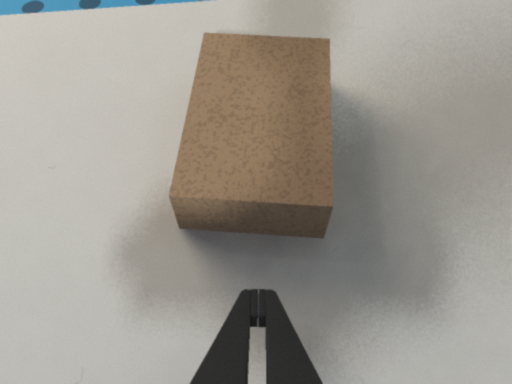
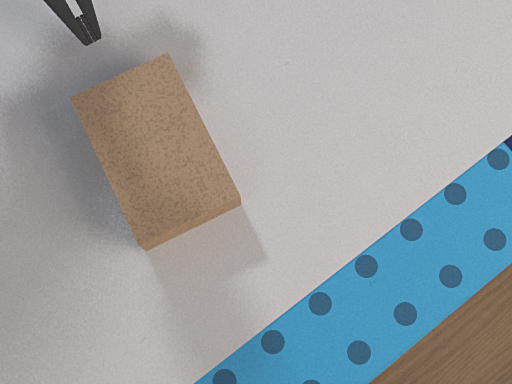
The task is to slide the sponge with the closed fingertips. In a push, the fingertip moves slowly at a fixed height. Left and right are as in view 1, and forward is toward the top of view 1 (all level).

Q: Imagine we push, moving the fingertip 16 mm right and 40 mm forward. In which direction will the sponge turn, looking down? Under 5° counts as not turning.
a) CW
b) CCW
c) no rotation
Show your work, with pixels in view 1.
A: The push goes from [258, 294] to [299, 194].
In view 1, it goes mostly up.
The center of mass is at [259, 127].
The push's line passes right of the center of mass.
Pushing up, right of the center of mass, turns it counterclockwise.
Answer: b

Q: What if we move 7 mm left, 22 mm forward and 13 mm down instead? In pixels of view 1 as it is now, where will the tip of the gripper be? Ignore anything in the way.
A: [239, 251]

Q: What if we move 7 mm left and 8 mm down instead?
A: [238, 301]

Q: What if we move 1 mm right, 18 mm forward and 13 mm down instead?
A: [259, 259]

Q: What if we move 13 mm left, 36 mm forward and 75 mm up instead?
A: [205, 47]
